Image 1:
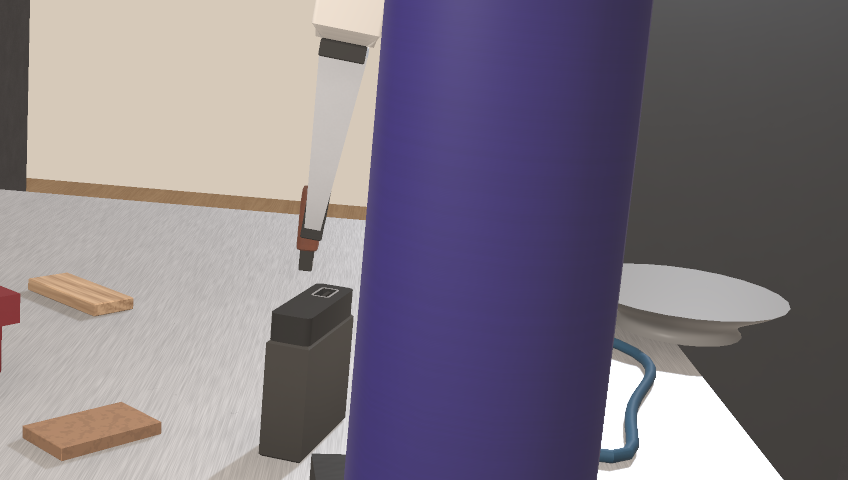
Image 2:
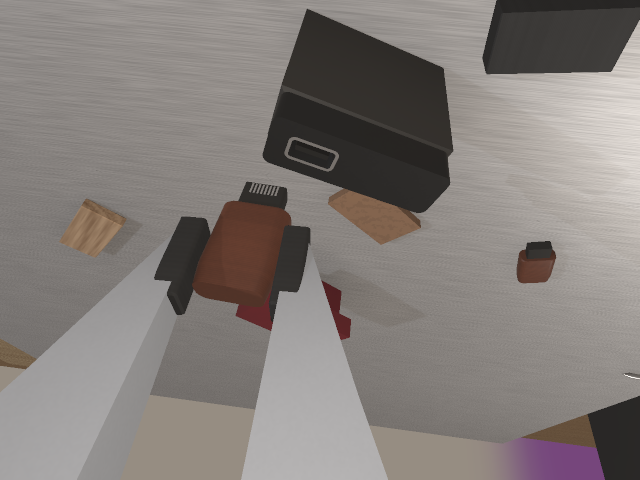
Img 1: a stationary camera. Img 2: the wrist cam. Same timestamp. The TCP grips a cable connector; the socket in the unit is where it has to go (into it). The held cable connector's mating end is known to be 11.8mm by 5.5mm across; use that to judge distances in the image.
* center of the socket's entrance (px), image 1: [325, 292]
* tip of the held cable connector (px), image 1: [305, 268]
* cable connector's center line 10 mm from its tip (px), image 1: [307, 244]
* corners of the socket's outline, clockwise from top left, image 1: [313, 294], [323, 287], [337, 290], [327, 297]
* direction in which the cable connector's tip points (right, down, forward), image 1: [-0.11, 0.98, 0.16]
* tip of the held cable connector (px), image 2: [267, 190]
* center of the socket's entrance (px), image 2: [311, 154]
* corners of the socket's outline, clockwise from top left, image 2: [292, 138], [336, 154], [328, 169], [287, 155]
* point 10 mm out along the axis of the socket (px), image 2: [306, 180]
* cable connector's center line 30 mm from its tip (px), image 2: [233, 280]
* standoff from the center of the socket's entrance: 7 mm
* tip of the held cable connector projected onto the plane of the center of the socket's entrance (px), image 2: [272, 174]
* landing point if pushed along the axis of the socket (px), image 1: [304, 283]
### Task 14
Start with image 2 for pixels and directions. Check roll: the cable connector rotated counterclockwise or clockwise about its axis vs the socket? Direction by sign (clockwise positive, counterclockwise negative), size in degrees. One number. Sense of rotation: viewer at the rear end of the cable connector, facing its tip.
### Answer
-17.4
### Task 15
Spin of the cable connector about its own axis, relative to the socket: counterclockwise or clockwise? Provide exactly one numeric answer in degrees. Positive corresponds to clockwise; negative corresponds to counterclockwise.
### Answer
-17.4
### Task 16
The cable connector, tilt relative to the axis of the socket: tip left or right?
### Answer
right
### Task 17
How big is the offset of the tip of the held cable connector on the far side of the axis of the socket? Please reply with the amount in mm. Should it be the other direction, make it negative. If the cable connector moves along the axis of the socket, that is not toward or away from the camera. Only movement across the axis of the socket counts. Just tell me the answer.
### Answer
12
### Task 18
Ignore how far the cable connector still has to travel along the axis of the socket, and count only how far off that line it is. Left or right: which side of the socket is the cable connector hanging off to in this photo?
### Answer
left
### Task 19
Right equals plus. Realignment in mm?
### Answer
9 mm
